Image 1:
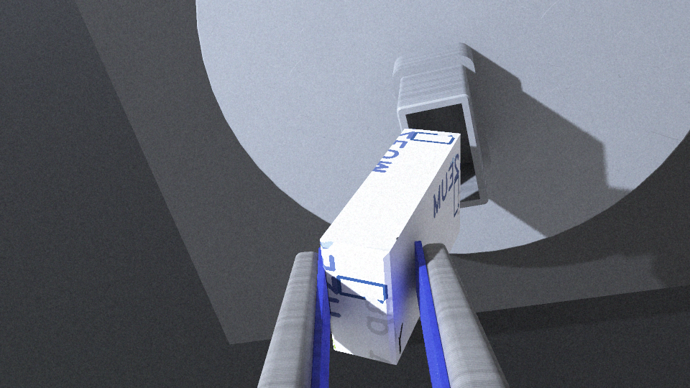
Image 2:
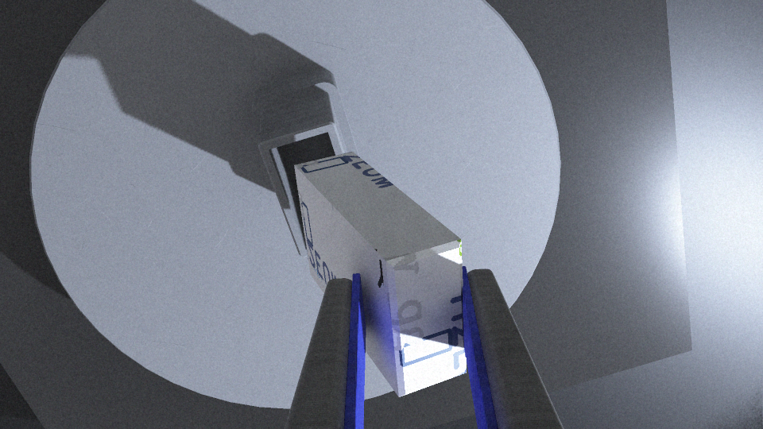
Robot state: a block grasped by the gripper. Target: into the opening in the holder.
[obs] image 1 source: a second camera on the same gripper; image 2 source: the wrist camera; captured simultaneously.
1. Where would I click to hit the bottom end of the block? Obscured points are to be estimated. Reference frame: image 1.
[434, 179]
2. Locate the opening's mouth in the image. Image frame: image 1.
[443, 157]
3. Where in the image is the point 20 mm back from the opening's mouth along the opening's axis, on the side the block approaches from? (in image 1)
[445, 204]
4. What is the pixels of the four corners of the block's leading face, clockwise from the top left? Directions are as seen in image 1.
[410, 130], [457, 135], [457, 225], [413, 218]
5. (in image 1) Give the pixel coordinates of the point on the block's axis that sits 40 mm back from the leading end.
[360, 303]
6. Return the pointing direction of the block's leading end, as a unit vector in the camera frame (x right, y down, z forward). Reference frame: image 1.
[0.39, -0.50, 0.77]
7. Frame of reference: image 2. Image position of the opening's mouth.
[316, 193]
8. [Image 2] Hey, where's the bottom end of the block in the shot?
[329, 213]
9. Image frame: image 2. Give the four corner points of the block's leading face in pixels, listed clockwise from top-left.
[297, 166], [347, 155], [358, 255], [312, 268]
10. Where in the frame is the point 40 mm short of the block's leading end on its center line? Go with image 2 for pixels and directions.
[427, 319]
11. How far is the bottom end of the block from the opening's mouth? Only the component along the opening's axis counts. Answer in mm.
9.5 mm
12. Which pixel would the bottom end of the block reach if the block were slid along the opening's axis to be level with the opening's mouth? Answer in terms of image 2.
[326, 191]
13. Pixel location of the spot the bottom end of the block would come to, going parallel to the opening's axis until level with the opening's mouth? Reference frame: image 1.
[434, 158]
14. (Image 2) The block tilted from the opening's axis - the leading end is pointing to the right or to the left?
Left
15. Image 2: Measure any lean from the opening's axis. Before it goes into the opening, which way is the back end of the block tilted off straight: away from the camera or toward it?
The back end is tilted 2° toward the camera.
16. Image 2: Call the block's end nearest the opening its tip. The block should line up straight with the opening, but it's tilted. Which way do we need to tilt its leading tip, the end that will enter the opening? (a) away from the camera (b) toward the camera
b
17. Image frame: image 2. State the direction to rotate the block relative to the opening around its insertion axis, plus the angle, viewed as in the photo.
counterclockwise, 11°
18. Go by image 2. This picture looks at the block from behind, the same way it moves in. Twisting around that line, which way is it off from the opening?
Clockwise.
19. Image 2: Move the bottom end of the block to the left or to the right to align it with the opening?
Left
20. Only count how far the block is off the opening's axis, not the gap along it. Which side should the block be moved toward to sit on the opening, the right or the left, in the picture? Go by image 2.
left
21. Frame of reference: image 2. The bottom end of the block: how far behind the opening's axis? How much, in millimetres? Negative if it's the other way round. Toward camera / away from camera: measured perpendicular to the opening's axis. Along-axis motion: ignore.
-0.1
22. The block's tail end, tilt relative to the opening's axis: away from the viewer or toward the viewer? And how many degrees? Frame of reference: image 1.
Away, 2 degrees
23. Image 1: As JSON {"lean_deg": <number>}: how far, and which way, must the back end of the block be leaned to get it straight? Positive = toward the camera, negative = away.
{"lean_deg": 2}
